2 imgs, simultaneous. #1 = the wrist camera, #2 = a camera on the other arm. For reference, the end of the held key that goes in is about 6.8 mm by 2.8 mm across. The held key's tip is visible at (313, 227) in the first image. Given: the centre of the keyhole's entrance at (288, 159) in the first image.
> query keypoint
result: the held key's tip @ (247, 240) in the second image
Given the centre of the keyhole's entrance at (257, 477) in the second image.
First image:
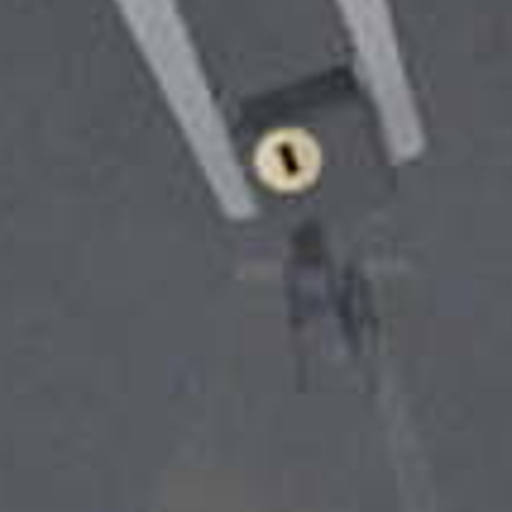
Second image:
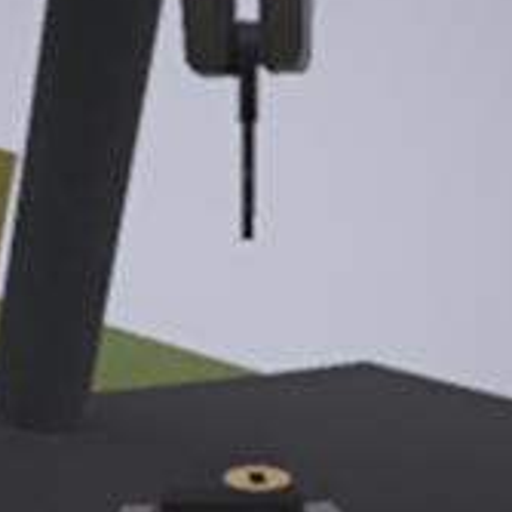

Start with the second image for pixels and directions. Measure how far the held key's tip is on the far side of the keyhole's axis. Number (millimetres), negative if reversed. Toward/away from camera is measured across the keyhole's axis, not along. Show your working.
The second image: tip at (247, 240), keyhole at (257, 477)
The first image: tip at (313, 227), keyhole at (288, 159)
Let g be the gap along the axis, d the offset away from the second image's camera, and s the offset to the right in the second image
s ≈ -2.5 mm
In the second image it looks 43.5 mm out along the axis: 0.94 g + 0.33 d = 43.5
In the first image it looks 11.8 mm out along the axis: 0.25 g + 0.96 d + 0.12 s = 11.8
Solving: g = 46.1 mm, d = 0.6 mm
Answer: +0.6
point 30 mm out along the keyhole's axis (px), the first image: (294, 201)
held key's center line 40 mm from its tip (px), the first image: (326, 319)
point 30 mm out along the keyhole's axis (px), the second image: (259, 325)
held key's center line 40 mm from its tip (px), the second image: (248, 29)
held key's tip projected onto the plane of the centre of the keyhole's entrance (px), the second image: (244, 476)
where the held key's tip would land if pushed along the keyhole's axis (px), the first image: (301, 158)
